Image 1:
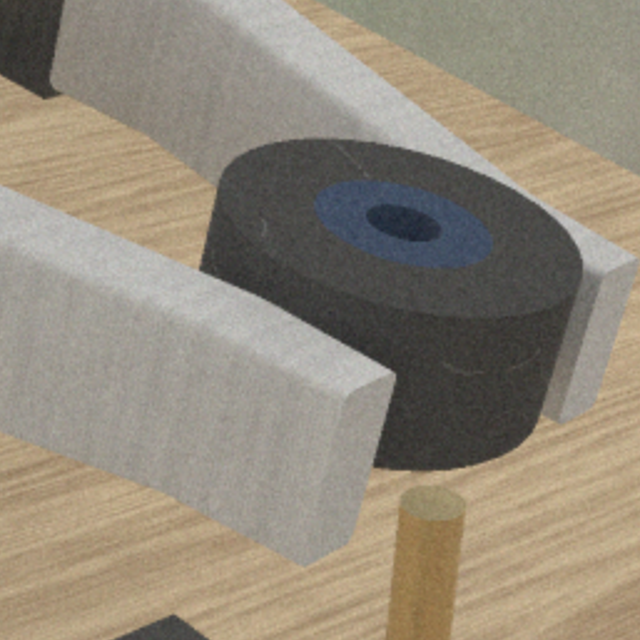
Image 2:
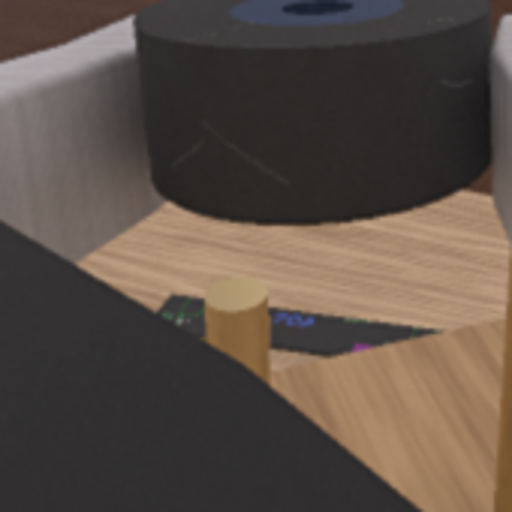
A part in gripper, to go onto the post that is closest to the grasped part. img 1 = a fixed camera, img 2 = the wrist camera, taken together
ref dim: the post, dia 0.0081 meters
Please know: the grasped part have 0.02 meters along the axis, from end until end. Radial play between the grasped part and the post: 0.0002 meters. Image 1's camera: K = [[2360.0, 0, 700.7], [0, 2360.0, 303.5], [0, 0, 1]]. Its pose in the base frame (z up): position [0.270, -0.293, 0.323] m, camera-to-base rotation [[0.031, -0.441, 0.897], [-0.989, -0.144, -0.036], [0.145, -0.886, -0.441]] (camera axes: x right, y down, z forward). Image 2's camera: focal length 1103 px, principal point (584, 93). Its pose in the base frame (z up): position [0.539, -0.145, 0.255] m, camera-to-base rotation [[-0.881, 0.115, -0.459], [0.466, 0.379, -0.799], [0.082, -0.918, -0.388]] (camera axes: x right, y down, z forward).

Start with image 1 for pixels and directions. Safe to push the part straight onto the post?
Not yet. Swing the part's rear end 8 degrees to the left, pivoting on its lower end. Shift the part 10 mm to the right and 9 mm further from the camera. Then push it straight on.
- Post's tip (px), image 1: (433, 502)
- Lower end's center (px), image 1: (363, 375)
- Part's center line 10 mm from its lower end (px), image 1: (383, 299)
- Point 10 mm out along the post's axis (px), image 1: (440, 432)
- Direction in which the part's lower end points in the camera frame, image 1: [-0.29, 0.86, 0.42]
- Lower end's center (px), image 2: (328, 164)
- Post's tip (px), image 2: (236, 293)
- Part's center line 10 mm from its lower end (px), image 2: (323, 86)
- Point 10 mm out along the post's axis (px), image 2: (233, 228)
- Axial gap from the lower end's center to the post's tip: 22 mm
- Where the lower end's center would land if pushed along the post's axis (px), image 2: (329, 312)
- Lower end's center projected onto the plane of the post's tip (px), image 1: (348, 537)
